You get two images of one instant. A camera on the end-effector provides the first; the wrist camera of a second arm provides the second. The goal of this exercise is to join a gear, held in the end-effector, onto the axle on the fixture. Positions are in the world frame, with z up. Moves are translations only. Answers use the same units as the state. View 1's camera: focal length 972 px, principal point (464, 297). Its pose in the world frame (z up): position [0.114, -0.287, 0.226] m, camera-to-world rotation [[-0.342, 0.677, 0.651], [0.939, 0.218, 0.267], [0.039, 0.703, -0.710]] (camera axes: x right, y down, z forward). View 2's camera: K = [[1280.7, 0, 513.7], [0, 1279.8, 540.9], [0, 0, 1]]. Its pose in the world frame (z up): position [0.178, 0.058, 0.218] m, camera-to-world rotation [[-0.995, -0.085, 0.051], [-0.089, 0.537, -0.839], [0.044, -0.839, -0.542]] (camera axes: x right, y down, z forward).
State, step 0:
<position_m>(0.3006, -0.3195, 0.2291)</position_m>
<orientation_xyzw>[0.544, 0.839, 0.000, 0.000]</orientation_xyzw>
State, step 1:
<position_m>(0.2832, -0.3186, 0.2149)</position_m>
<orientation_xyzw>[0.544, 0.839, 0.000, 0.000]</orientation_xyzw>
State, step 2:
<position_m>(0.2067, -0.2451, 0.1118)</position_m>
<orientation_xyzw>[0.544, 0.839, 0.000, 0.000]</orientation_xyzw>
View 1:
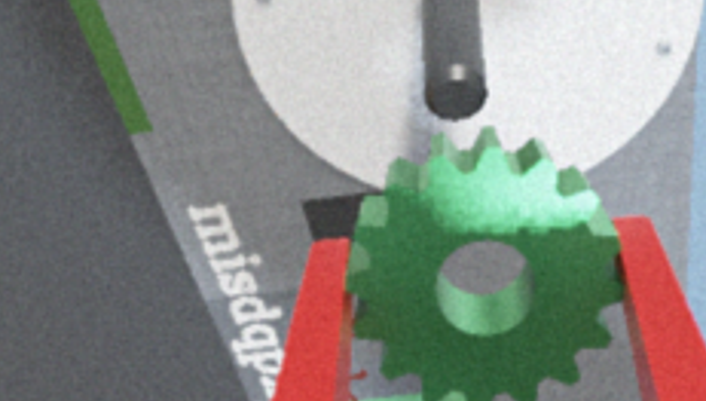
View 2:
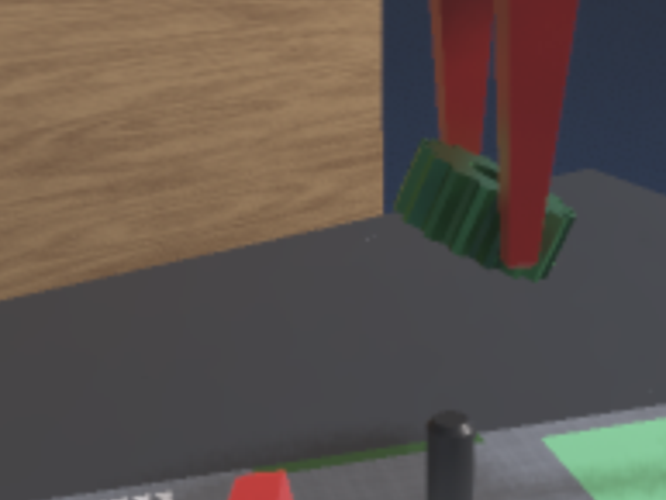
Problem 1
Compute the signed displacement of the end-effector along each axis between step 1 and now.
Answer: (-0.0765, 0.0735, -0.1031)

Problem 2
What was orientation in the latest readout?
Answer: [0.544, 0.839, 0.000, 0.000]

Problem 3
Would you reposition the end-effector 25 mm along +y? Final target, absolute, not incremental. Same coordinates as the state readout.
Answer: (0.2067, -0.2201, 0.1118)

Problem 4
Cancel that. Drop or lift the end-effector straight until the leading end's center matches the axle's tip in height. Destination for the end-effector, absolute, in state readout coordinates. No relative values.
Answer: (0.2067, -0.2451, 0.0620)
